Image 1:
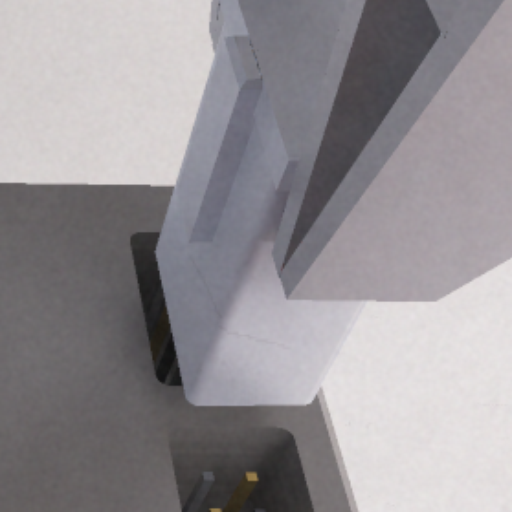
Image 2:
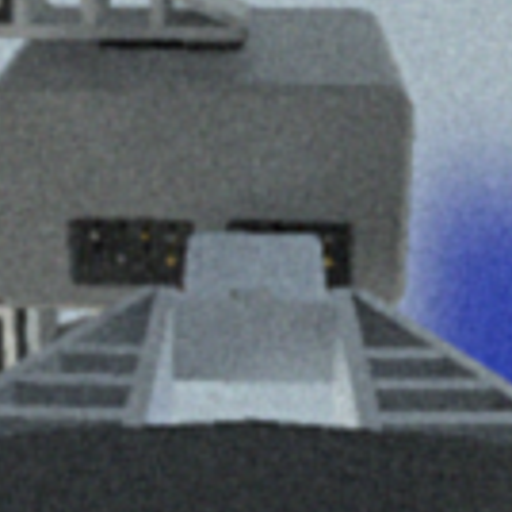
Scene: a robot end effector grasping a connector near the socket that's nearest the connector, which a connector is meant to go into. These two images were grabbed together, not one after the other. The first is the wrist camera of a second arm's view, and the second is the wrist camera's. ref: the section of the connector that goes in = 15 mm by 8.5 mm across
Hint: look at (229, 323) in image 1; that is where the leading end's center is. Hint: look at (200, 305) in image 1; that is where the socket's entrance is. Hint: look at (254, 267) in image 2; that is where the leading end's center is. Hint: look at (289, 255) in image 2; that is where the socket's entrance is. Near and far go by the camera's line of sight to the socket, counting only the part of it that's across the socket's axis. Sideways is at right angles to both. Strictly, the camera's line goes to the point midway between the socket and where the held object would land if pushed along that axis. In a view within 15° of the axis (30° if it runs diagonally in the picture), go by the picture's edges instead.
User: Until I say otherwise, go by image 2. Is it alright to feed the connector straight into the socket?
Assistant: No. Swing the connector's tail end 2 deg farther from the camera, pivoting on its leading end. Shift the connector 4.2 mm right. Then push it straight in.
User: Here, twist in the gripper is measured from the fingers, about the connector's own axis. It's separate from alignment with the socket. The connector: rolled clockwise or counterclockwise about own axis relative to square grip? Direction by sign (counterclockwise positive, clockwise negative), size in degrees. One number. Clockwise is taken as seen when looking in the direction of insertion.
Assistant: 0
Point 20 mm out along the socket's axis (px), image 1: (299, 78)
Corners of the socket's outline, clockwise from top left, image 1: (128, 232), (239, 233), (280, 387), (157, 385)
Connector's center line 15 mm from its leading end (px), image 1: (299, 154)
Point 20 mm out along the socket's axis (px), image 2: (293, 327)
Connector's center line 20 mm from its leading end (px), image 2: (253, 335)
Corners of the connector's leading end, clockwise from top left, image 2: (189, 232), (319, 234), (317, 302), (190, 301)
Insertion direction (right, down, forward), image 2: [0.00, -0.30, 0.95]
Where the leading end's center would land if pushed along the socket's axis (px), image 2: (254, 258)
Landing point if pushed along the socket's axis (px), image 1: (217, 349)
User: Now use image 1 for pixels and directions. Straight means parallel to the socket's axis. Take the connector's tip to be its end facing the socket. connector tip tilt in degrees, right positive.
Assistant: 2
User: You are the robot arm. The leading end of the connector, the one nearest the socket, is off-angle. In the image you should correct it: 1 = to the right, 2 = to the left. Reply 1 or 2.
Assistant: 2
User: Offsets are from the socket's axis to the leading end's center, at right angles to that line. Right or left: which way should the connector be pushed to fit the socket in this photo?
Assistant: It should be pushed to the left.
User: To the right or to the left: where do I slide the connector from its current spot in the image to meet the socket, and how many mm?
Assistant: To the left, 2.3 mm
